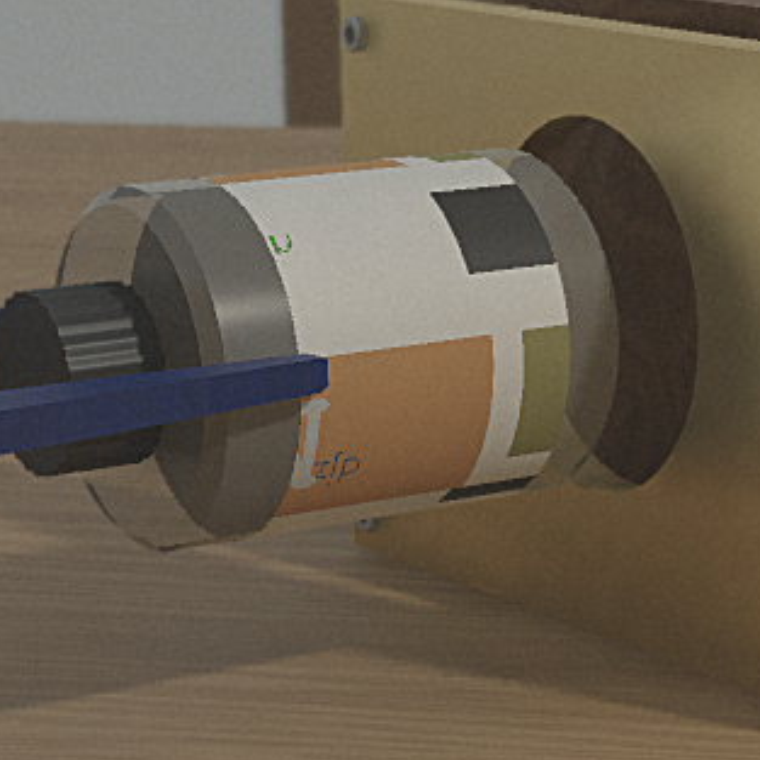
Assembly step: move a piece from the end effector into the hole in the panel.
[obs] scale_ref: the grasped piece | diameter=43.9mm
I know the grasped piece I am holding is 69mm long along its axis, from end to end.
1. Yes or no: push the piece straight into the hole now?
Yes. It's lined up and straight, so slide it straight in.

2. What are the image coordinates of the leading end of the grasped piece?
[531, 317]

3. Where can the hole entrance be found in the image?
[588, 305]

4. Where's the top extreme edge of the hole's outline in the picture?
[563, 116]

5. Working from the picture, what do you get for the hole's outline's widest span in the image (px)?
381

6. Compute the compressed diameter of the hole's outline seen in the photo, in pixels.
206

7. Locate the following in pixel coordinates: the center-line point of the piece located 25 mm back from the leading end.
[361, 340]

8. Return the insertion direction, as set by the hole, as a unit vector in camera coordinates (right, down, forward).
[0.79, -0.11, 0.60]

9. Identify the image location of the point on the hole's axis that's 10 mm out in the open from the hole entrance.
[523, 314]

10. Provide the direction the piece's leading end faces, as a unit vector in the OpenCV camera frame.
[0.79, -0.11, 0.60]

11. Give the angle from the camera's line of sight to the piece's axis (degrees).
58

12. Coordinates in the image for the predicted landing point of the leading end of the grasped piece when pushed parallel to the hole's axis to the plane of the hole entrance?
[592, 309]
